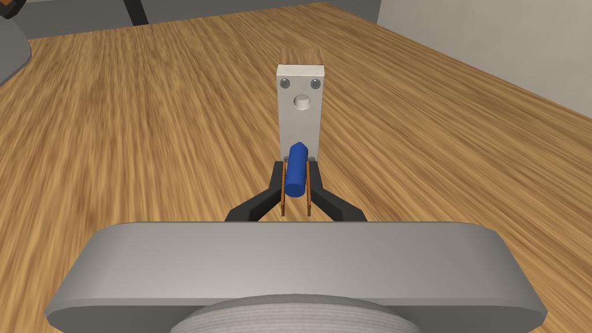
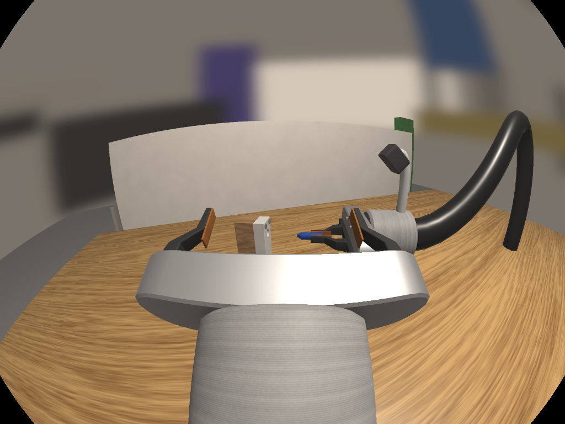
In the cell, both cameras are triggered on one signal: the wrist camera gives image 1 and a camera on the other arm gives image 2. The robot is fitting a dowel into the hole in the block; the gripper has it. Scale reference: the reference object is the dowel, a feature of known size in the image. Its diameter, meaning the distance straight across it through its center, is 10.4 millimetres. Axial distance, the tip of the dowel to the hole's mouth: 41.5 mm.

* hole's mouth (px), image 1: (302,102)
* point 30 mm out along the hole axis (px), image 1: (300,128)
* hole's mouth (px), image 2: (268,232)
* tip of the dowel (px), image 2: (296,235)
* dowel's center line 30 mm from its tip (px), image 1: (295,182)
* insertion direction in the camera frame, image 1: [0.04, -0.70, 0.71]

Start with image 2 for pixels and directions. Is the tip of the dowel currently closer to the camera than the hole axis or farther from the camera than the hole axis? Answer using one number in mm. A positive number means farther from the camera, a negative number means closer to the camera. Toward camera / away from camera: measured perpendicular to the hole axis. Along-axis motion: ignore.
1
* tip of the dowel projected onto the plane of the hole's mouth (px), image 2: (268,234)
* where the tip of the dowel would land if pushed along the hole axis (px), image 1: (301,105)
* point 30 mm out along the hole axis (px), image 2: (288,233)
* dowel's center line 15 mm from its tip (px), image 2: (307,236)
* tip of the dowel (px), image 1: (299,143)
